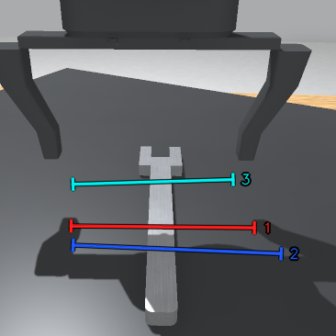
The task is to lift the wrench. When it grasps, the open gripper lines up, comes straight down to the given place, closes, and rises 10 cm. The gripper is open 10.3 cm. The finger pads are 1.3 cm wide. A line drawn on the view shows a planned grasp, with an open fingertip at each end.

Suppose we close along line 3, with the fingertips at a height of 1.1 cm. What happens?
The fingers miss it, and close on air.
